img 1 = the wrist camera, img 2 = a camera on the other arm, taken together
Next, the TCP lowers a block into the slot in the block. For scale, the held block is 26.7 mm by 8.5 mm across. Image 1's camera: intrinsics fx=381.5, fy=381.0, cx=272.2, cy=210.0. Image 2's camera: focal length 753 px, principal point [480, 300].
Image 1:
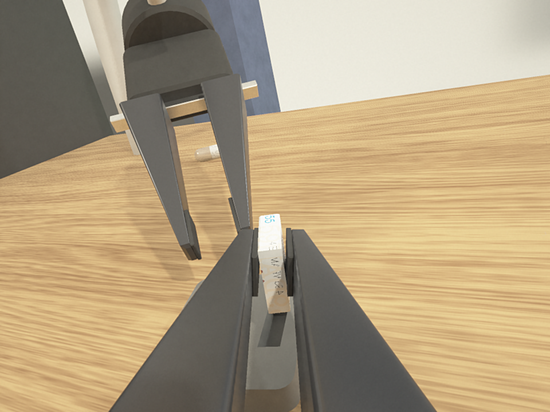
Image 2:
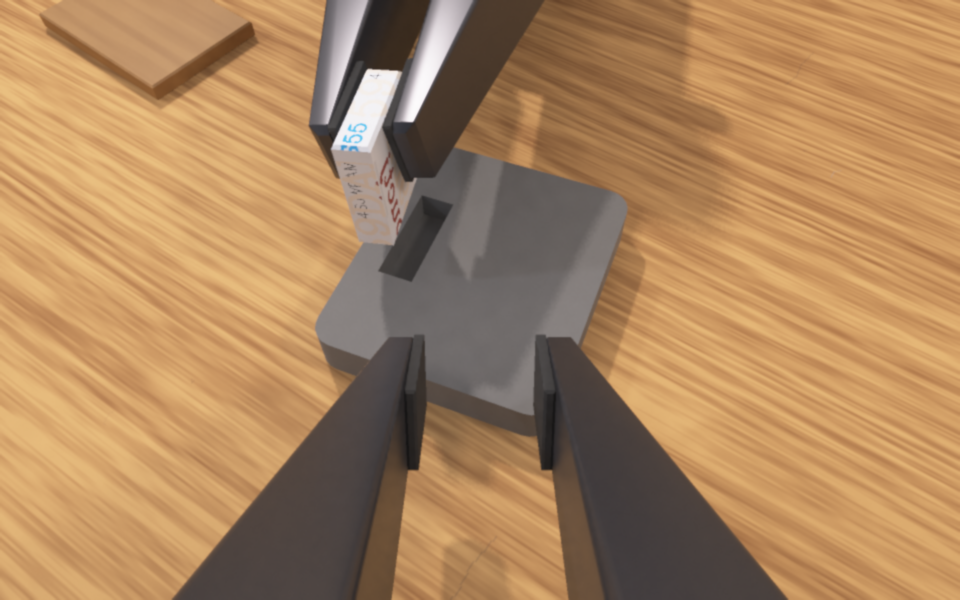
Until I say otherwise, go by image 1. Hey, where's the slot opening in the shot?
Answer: [274, 322]

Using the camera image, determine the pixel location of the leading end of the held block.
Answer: [279, 292]

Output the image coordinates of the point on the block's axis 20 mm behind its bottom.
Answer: [272, 252]

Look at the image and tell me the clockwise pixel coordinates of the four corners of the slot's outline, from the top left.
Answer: [269, 302], [289, 301], [280, 346], [257, 347]

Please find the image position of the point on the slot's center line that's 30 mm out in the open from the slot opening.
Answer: [259, 264]

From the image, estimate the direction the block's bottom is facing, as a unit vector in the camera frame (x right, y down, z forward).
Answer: [0.13, 0.89, 0.44]

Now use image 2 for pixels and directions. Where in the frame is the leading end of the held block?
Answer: [391, 205]

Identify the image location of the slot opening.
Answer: [416, 236]

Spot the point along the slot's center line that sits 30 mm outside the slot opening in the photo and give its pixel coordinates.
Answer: [406, 155]

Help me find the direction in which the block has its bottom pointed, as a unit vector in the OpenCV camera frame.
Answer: [0.07, 0.60, 0.80]

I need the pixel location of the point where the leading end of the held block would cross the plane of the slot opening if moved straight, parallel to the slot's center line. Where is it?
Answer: [397, 240]

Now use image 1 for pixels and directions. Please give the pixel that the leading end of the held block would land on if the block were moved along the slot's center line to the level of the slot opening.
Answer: [285, 317]

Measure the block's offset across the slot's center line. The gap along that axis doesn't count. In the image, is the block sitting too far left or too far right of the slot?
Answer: Right

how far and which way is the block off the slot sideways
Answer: 5 mm right

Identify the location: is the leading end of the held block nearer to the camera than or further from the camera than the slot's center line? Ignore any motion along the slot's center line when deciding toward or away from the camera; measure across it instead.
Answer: Further

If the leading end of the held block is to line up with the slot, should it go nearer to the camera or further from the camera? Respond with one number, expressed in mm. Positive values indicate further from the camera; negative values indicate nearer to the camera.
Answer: -1

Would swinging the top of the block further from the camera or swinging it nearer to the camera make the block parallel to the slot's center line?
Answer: Further

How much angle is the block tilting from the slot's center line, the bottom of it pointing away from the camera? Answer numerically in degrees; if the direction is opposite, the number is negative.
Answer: +3.1

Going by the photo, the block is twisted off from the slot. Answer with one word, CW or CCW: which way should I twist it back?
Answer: CW

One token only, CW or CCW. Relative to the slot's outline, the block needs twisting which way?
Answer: CW

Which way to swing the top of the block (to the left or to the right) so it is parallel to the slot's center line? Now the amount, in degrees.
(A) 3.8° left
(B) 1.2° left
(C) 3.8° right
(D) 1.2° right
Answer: A

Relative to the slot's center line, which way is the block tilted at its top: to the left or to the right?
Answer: Right

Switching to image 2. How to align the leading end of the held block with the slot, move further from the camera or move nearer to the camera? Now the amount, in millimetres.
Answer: 0 mm
